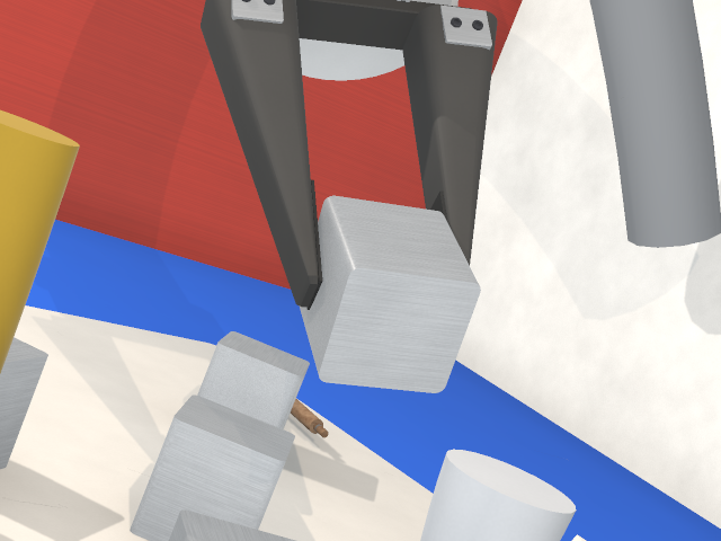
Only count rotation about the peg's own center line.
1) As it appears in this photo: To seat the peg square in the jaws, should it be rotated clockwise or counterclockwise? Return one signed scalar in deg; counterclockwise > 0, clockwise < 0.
4
